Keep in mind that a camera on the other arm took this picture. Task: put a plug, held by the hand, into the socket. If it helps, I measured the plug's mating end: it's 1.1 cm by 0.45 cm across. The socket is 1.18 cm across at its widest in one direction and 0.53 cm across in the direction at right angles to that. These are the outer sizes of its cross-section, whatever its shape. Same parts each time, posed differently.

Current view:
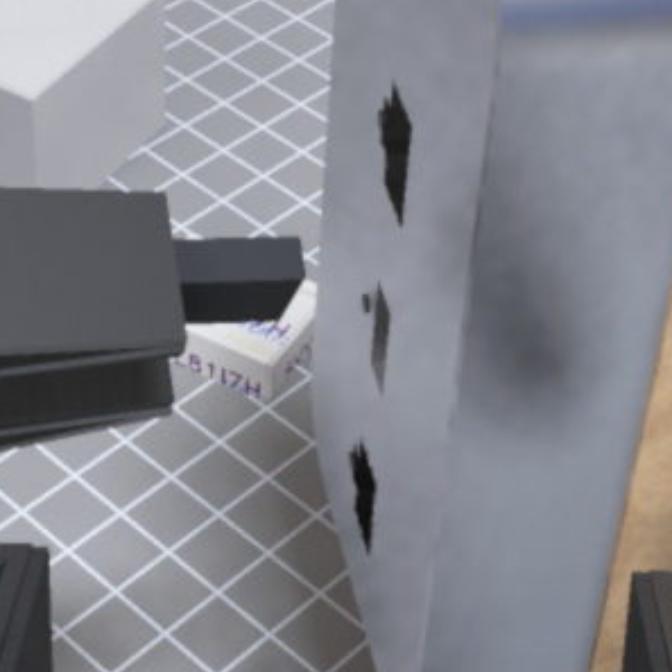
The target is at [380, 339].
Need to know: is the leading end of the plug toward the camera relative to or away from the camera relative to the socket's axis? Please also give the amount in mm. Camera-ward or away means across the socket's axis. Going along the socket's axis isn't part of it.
toward, 4.7 mm

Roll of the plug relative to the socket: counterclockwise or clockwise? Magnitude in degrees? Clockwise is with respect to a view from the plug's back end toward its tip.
clockwise, 26°

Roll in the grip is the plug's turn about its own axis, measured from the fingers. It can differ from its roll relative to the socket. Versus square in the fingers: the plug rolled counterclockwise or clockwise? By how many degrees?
0°

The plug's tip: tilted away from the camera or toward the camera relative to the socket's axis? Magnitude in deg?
away, 5°

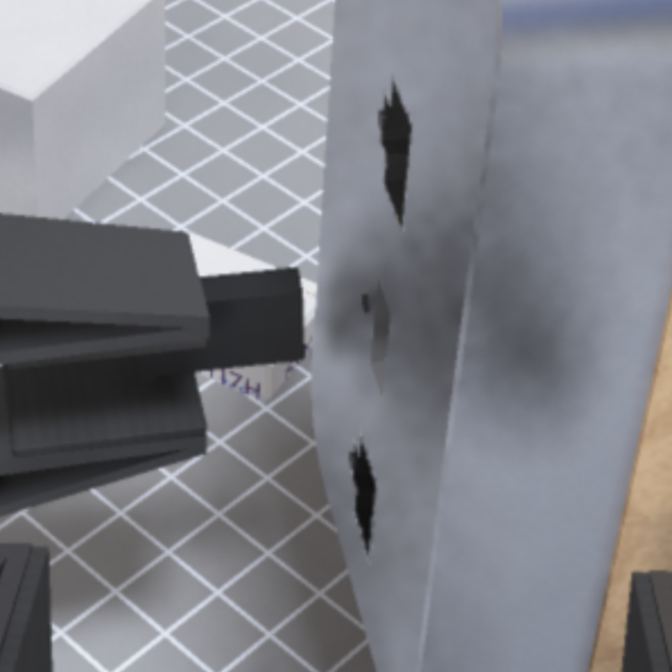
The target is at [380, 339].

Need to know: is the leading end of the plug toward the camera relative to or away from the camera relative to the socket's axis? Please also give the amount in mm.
away, 32.0 mm

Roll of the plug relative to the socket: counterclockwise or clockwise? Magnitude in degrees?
0°

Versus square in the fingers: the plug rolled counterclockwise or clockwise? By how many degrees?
0°

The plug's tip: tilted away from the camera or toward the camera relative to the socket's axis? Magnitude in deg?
toward, 5°

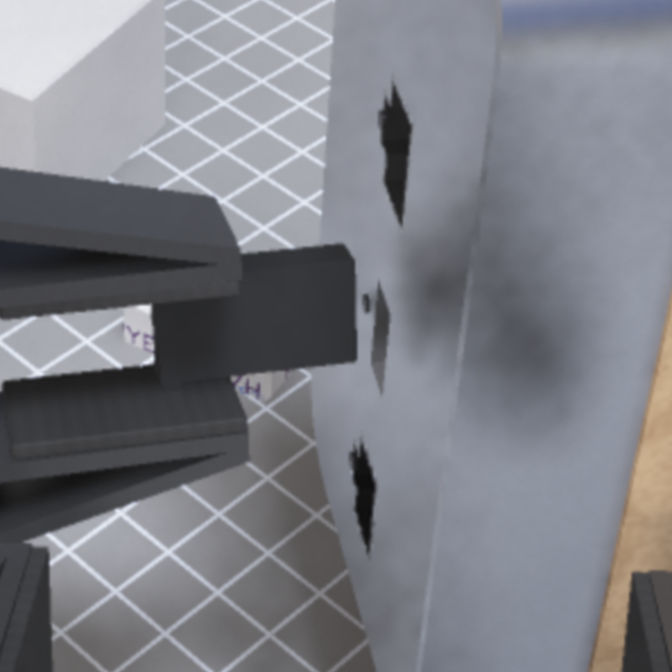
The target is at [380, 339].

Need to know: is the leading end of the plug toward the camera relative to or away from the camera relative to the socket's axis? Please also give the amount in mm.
toward, 3.3 mm

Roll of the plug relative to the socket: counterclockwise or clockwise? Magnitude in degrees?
counterclockwise, 20°

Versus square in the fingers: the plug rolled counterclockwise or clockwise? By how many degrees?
0°

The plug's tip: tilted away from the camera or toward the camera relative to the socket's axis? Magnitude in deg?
0°

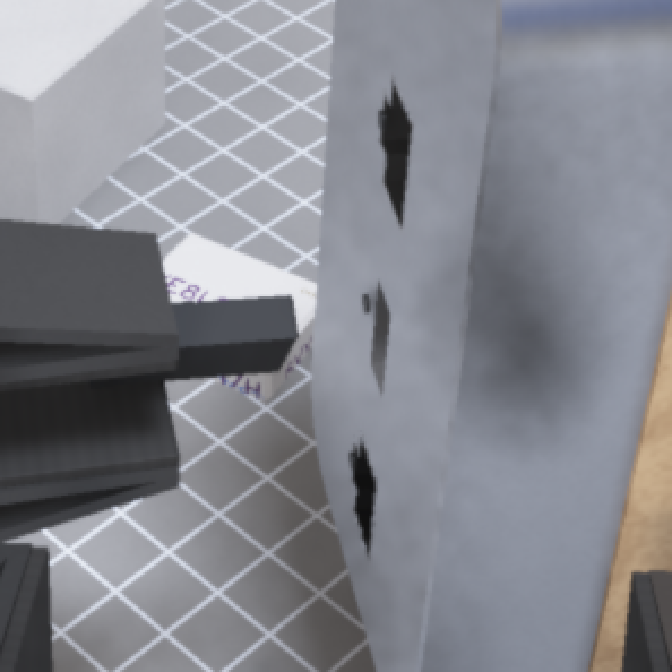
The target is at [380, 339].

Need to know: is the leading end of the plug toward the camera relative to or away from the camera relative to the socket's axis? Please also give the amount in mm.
away, 1.0 mm

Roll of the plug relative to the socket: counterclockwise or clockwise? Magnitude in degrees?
clockwise, 28°

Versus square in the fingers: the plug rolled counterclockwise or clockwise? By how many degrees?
clockwise, 28°

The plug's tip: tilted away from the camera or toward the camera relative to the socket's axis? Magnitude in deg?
away, 2°

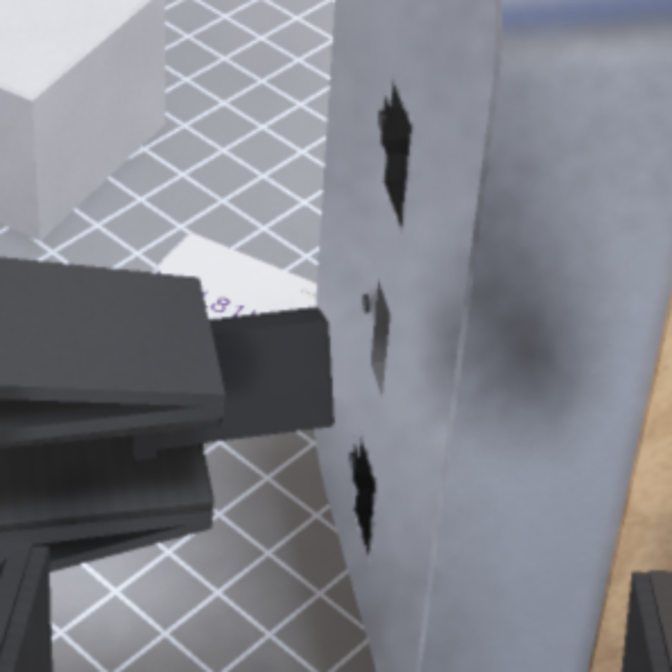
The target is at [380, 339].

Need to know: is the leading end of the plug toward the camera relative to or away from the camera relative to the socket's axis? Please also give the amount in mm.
toward, 4.1 mm

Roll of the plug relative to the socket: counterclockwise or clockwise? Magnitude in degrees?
counterclockwise, 24°

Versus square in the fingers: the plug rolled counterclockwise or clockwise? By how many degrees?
counterclockwise, 30°

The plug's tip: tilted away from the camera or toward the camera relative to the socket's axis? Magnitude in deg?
toward, 1°

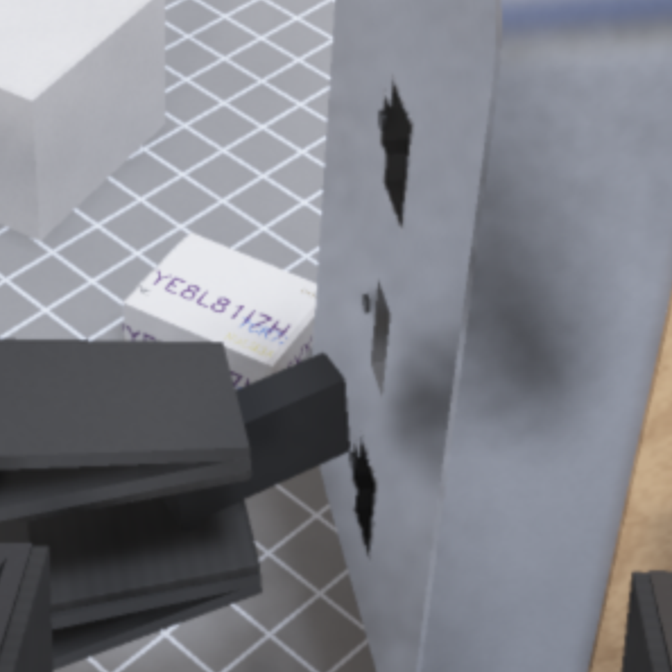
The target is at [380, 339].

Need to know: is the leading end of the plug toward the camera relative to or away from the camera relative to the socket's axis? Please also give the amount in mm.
away, 6.4 mm

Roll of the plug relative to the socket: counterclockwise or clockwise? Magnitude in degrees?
0°

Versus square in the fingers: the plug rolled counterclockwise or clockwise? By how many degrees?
0°

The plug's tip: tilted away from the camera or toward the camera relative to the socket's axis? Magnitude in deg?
away, 7°
